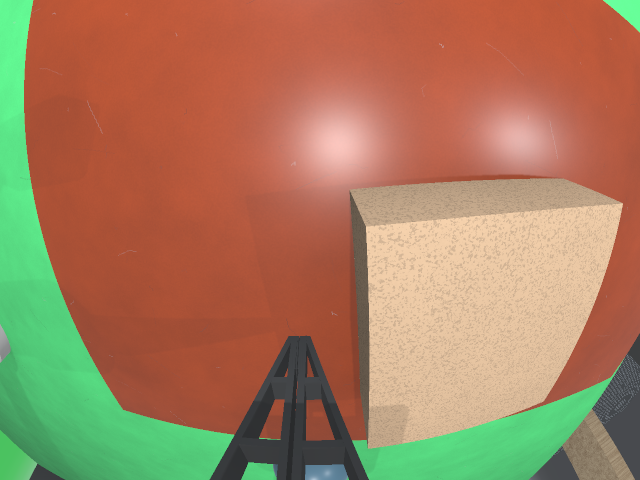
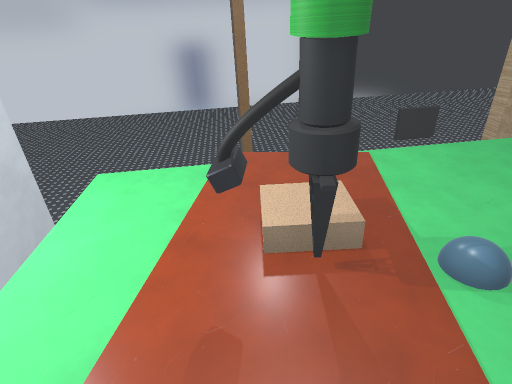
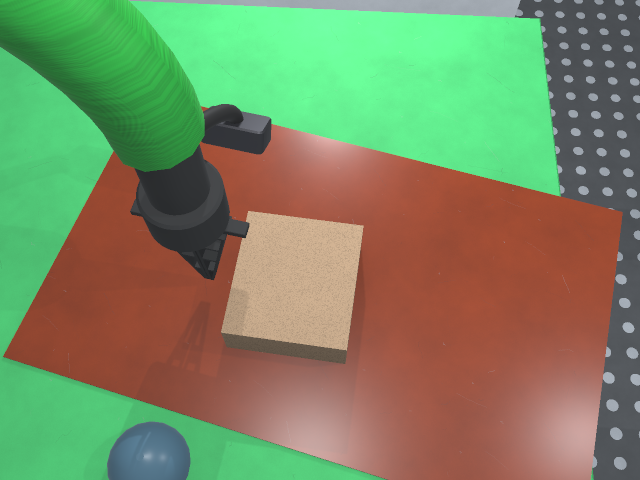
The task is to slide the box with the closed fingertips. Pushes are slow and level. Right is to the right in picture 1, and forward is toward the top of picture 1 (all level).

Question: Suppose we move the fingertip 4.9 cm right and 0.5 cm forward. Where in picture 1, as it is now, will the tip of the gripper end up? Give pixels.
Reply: (410, 331)

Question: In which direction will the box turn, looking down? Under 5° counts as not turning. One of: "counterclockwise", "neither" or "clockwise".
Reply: neither

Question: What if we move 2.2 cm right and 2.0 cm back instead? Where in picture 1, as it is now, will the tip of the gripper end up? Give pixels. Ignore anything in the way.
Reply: (348, 371)

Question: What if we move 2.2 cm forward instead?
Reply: (297, 301)

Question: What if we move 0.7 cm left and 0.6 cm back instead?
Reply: (284, 352)

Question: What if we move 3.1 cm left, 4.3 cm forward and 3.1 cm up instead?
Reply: (183, 302)
